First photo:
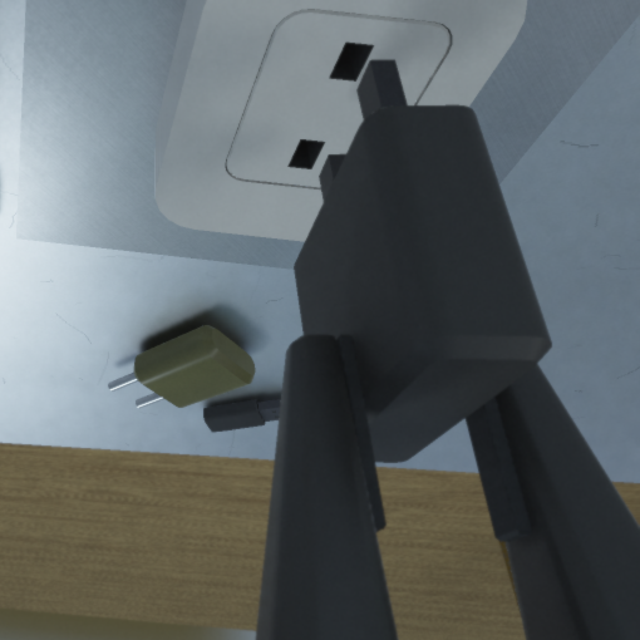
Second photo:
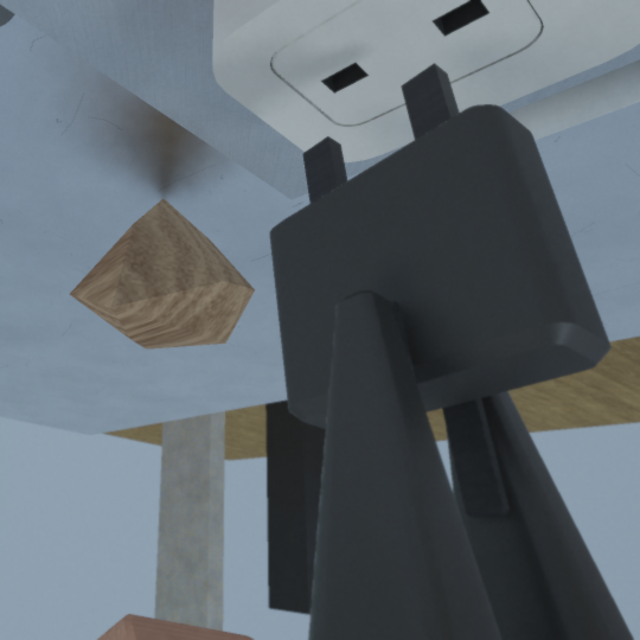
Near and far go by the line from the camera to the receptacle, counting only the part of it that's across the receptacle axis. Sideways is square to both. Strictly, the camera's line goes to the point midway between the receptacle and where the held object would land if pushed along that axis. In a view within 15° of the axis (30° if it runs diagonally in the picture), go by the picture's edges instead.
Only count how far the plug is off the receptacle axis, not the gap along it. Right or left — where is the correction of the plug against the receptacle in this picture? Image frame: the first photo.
Left
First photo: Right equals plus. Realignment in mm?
-3.8 mm
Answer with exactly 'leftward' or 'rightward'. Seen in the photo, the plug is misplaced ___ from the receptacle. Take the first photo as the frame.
rightward
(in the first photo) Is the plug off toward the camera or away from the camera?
toward the camera
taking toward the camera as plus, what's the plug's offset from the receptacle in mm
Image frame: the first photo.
+5.4 mm
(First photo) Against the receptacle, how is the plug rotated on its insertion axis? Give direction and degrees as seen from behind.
Anticlockwise 7°
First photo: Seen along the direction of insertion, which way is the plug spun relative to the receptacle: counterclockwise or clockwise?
It's spun counterclockwise.
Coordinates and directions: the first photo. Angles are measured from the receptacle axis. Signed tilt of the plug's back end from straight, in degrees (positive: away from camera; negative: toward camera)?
+7°
